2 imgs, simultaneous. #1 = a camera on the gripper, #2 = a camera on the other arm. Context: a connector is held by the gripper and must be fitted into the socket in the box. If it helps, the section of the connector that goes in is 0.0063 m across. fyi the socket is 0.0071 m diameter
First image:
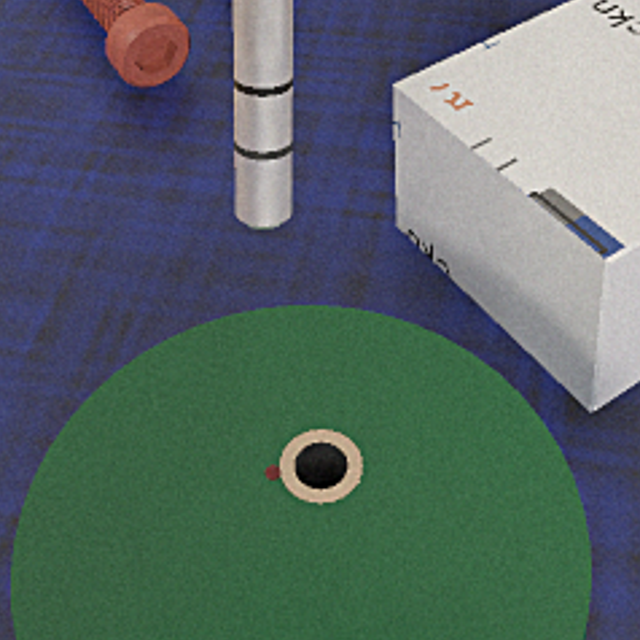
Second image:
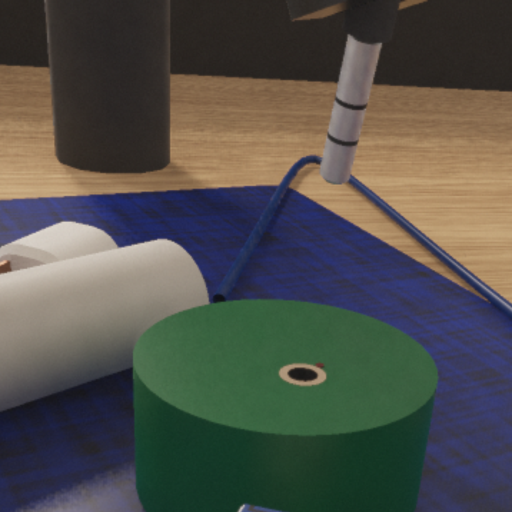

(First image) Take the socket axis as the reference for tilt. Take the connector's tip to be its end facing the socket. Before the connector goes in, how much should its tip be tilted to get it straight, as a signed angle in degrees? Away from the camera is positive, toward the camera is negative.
+13°

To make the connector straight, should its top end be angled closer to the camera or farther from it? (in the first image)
It should be angled closer to the camera.

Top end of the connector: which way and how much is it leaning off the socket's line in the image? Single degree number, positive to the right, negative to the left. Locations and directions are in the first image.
5°
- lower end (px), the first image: (263, 219)
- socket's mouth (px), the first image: (320, 465)
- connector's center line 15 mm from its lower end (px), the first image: (263, 96)
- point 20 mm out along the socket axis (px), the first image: (312, 362)
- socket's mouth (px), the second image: (302, 374)
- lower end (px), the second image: (333, 179)
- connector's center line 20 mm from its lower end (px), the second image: (354, 85)
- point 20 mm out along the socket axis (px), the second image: (309, 292)
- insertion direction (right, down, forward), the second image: [-0.11, 0.86, 0.50]
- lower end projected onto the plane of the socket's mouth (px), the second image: (316, 369)
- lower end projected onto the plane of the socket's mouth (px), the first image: (288, 467)

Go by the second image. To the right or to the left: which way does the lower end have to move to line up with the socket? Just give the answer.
left
